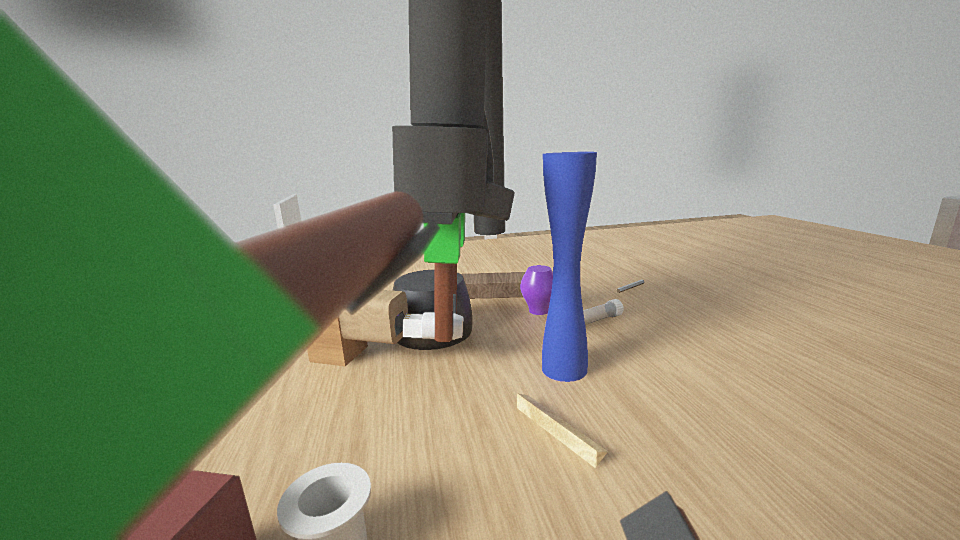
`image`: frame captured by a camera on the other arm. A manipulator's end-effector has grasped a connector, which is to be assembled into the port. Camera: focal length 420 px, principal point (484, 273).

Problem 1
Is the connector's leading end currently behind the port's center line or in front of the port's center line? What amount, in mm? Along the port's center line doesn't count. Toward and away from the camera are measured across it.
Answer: in front, 1.0 mm
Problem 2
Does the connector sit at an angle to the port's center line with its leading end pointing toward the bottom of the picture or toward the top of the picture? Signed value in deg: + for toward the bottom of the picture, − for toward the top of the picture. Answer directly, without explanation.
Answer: 3
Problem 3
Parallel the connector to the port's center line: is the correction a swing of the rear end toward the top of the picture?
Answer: no
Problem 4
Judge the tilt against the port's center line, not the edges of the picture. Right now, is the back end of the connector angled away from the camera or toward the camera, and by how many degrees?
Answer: Away from the camera, 15 degrees
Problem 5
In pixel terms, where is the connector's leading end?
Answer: (404, 324)
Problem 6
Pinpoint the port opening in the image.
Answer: (400, 323)
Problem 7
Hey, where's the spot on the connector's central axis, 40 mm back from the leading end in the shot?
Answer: (461, 326)
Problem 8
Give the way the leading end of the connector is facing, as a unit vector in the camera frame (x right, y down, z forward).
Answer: [-1.00, -0.04, 0.01]
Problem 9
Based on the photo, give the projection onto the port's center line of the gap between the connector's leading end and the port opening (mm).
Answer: 4.4 mm
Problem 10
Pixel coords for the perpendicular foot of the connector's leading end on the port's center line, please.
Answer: (405, 323)
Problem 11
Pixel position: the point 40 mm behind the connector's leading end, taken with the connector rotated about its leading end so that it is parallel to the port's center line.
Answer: (458, 329)
